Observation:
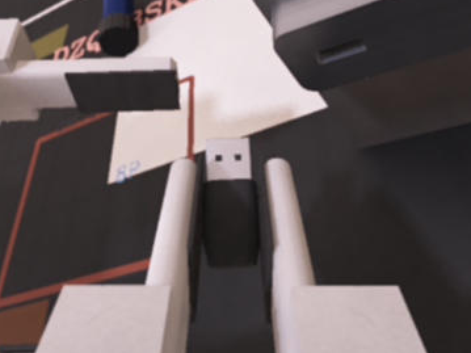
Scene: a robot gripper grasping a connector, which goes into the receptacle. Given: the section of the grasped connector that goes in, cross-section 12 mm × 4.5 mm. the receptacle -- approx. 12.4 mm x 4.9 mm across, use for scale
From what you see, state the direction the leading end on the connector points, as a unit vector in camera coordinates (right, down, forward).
[-0.04, -0.88, 0.48]
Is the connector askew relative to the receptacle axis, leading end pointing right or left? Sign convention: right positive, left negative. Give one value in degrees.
-3
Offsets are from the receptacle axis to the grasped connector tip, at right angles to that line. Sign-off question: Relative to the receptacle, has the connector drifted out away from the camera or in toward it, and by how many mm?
Out away from the camera, 23.0 mm
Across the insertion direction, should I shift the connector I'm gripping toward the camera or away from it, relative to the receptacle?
I should shift it toward the camera.
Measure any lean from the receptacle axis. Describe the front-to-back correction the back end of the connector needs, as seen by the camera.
Leaning toward the camera
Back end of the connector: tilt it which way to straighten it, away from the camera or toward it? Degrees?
Toward the camera, 12°
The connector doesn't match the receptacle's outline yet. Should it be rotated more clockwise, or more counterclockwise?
It should be rotated more counterclockwise.
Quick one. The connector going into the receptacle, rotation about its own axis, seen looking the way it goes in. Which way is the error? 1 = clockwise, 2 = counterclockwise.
1
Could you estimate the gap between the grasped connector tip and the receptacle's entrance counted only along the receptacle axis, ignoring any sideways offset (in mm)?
11.1 mm
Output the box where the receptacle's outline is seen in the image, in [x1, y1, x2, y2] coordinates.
[313, 37, 366, 64]
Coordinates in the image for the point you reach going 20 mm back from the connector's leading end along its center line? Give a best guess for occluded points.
(230, 213)
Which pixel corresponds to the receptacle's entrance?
(339, 51)
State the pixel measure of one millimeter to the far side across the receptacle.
2.6
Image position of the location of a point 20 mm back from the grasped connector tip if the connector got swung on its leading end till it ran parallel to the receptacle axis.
(225, 208)
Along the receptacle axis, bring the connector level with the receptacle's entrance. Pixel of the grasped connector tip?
(228, 108)
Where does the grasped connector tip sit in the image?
(227, 140)
